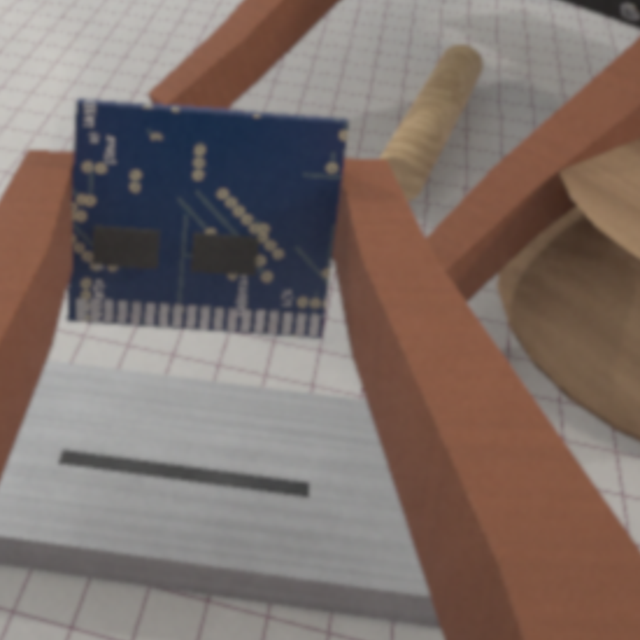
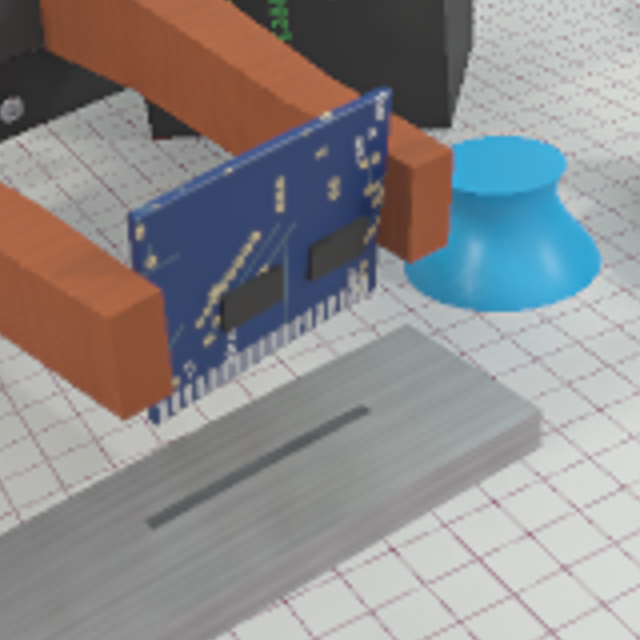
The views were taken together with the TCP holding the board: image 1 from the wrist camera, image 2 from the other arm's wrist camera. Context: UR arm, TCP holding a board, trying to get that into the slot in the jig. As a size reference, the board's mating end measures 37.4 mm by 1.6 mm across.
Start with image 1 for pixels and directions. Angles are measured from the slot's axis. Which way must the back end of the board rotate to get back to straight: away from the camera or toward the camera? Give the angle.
Toward the camera, 14.5°

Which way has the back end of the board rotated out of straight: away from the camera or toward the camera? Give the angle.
Away from the camera, 14.5°

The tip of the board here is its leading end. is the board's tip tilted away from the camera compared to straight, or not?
no

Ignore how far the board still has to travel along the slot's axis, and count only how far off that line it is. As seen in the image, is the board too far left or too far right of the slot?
Too far right

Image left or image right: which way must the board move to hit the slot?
Image left

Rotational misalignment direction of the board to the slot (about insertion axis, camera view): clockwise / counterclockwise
counterclockwise

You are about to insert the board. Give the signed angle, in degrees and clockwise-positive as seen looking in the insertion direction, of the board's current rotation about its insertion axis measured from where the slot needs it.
-6.3°

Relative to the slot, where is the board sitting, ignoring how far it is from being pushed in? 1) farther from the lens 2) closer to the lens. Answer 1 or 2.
1

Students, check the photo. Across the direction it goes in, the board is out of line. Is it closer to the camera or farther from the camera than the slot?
Farther

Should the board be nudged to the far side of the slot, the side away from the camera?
No

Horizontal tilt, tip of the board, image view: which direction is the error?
Left

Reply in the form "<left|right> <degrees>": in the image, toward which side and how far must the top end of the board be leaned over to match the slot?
left 1.8

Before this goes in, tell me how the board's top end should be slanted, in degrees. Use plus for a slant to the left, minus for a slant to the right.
+1.8°
